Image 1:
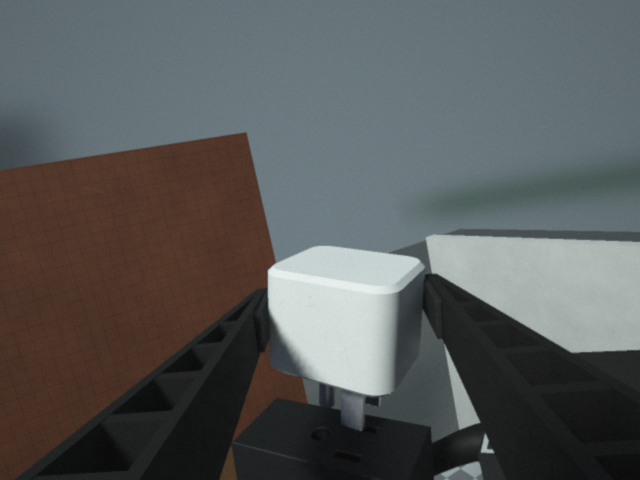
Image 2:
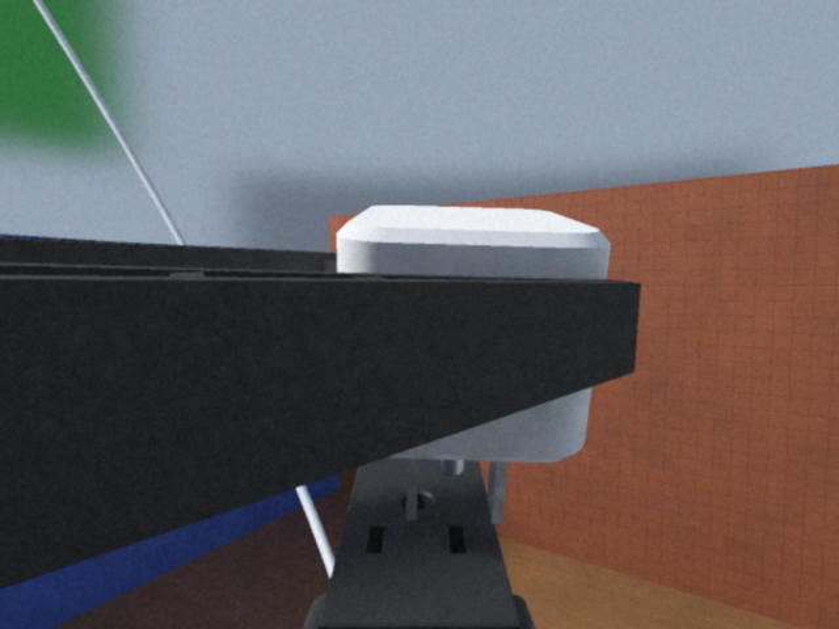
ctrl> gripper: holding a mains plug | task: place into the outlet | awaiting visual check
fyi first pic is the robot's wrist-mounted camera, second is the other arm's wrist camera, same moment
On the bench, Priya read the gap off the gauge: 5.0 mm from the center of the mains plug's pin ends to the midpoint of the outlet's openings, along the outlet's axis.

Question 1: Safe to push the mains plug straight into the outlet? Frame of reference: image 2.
Not yet. Swing the mains plug's tail end 6° farther from the camera, pivoting on its tip. Move the mains plug 5.8 mm left. Then push it straight in.
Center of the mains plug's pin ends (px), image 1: [345, 410]
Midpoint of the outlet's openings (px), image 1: [339, 437]
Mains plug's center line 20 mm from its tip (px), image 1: [346, 346]
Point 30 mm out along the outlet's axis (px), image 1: [328, 338]
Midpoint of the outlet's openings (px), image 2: [416, 518]
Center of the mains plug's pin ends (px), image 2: [451, 490]
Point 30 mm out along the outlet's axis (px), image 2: [416, 342]
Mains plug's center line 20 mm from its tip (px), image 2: [457, 377]
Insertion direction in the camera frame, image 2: [0.00, 0.99, 0.17]
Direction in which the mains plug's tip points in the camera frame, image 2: [-0.03, 0.96, 0.28]
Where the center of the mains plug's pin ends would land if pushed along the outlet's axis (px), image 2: [451, 517]
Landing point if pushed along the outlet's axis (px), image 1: [346, 425]
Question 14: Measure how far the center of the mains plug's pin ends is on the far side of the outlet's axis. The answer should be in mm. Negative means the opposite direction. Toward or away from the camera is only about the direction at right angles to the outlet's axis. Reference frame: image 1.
5.2
